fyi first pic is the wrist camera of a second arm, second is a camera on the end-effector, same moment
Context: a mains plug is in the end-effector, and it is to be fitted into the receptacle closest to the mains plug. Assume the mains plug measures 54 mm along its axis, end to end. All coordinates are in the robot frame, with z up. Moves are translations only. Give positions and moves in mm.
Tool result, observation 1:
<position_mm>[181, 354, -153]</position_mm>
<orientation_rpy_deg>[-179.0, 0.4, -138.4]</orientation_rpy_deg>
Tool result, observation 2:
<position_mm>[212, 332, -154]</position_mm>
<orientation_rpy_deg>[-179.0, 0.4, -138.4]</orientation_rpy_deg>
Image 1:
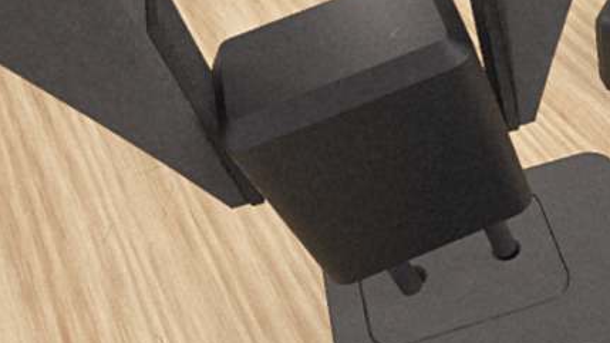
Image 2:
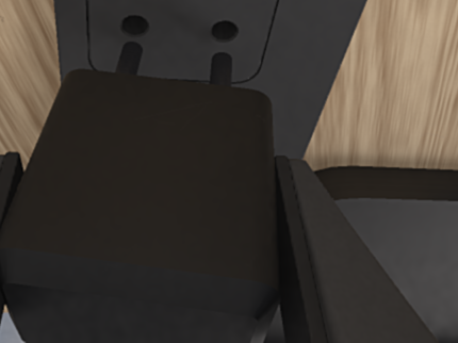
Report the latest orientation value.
[-179.0, 0.4, -138.4]

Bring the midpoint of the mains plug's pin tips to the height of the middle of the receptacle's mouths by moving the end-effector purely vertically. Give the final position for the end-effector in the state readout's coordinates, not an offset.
[212, 332, -157]

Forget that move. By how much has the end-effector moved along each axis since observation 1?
[31, -22, -1]
